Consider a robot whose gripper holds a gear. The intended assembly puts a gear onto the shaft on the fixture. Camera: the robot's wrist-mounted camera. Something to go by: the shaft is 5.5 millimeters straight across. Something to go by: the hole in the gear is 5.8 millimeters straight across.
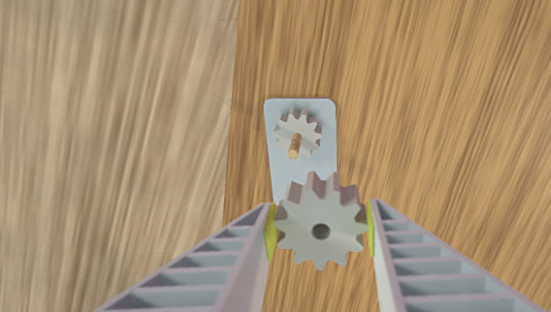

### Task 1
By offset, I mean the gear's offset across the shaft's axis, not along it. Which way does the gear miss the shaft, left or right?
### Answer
right
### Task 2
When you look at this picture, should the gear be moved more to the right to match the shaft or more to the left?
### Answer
left
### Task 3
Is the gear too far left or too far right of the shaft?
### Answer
right
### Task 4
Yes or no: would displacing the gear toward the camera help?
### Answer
No
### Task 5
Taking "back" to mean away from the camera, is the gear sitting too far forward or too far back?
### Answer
too far forward
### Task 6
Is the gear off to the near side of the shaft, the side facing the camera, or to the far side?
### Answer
near
